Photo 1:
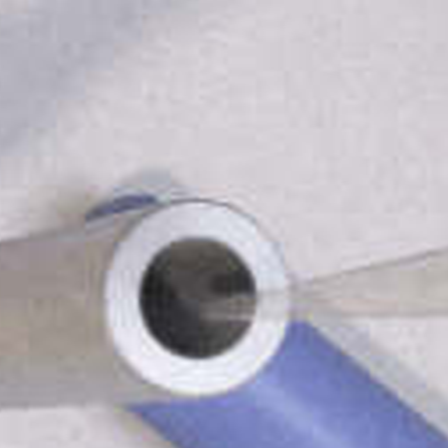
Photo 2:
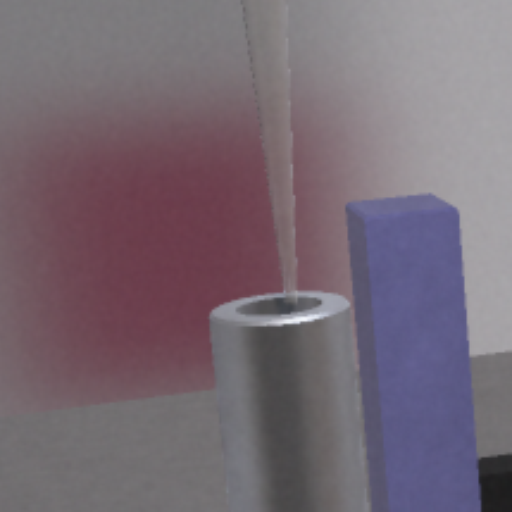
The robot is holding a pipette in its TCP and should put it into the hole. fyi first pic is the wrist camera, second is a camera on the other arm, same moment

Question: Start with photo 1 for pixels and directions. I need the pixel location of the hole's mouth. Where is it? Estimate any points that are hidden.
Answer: (197, 298)
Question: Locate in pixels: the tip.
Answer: (210, 312)
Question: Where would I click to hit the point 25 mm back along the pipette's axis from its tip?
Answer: (397, 288)
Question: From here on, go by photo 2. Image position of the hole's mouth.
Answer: (279, 306)
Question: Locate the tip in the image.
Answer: (291, 302)
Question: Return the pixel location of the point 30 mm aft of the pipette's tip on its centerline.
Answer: (266, 27)
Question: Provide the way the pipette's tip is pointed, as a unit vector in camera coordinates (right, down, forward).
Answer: [0.07, 0.98, 0.18]
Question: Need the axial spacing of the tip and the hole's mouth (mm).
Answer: 0.2 mm
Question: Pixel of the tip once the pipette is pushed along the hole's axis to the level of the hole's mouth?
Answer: (291, 304)
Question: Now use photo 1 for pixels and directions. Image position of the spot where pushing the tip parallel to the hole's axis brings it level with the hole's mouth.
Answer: (209, 312)
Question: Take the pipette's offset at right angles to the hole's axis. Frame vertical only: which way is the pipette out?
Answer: Toward the bottom
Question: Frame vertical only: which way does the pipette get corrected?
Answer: Toward the top
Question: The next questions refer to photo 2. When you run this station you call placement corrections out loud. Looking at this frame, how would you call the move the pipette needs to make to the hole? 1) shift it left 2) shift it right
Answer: 1
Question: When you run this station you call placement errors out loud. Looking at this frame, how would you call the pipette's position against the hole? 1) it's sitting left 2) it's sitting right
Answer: 2
